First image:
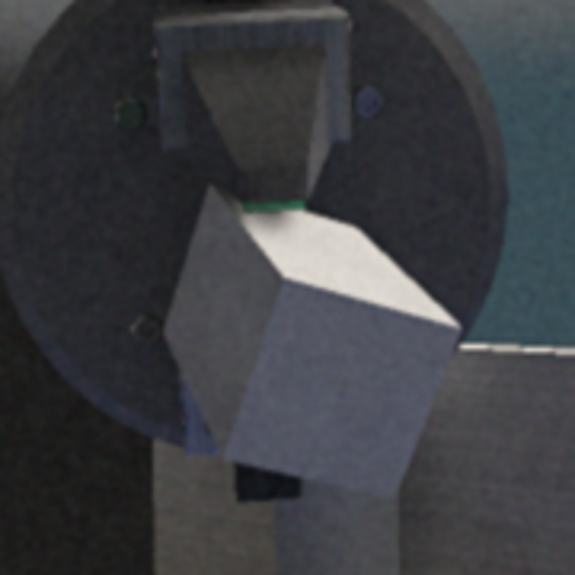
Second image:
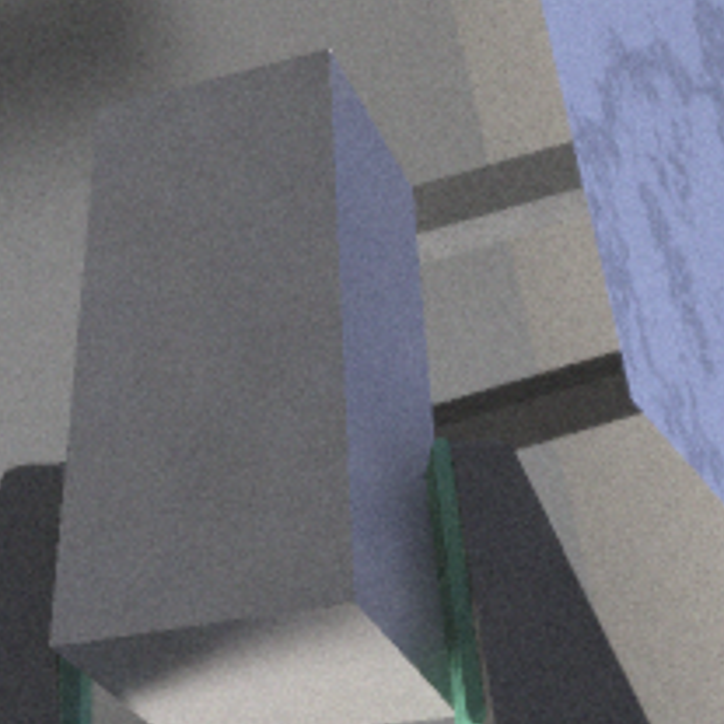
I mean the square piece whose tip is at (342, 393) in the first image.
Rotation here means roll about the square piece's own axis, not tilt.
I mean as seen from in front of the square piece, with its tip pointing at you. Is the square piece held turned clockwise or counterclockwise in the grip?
Clockwise

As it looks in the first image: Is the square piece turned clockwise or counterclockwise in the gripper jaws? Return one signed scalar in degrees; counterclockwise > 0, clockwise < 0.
-21

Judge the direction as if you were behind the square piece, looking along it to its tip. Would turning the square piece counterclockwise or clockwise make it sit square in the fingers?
Clockwise
